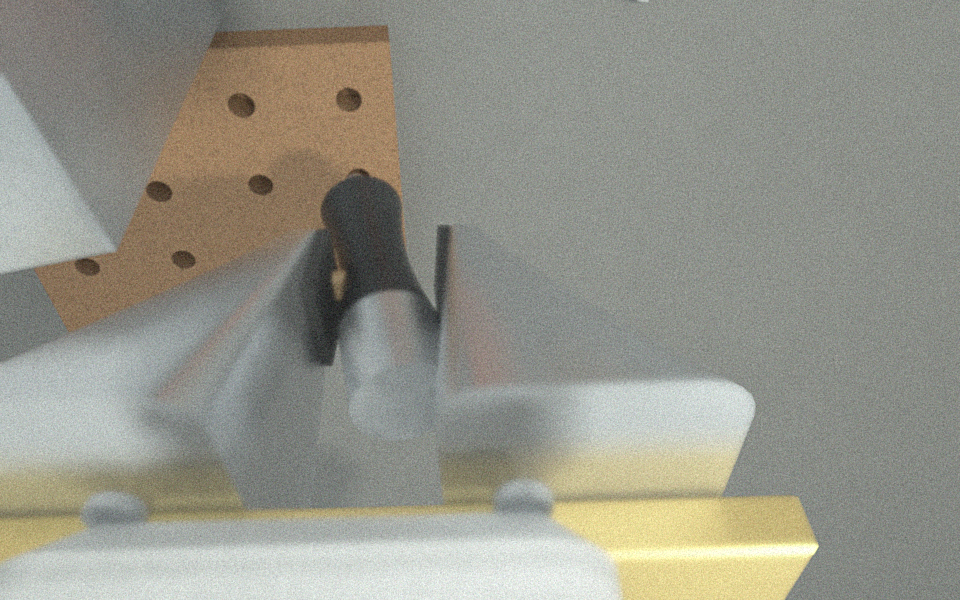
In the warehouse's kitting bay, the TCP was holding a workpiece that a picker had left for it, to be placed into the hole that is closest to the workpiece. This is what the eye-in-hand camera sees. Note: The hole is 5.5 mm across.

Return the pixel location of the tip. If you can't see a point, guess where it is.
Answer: (355,184)
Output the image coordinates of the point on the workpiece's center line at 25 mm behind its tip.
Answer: (374,265)
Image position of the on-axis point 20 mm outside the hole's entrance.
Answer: (348,145)
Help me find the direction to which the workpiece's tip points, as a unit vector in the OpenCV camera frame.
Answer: [-0.25, -0.63, 0.73]
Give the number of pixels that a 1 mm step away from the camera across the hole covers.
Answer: 4.5
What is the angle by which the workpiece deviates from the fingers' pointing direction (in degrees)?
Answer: 13.8
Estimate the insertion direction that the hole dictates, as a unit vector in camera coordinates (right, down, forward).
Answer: [-0.14, -0.65, 0.75]
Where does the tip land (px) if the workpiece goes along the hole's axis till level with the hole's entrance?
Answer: (355,117)
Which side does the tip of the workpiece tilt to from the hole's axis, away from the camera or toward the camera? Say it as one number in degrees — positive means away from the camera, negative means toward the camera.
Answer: 1.1
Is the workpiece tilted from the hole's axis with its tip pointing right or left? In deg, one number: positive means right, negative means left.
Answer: -6.6
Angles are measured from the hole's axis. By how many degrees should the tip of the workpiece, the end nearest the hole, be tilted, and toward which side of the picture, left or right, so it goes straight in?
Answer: 6.6° to the right
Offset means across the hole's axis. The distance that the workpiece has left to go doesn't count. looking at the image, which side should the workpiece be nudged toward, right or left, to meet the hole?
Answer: left
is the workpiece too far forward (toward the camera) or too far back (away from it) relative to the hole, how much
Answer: too far back, 3.8 mm
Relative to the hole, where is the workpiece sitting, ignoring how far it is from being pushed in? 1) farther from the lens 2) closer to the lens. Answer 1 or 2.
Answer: 1
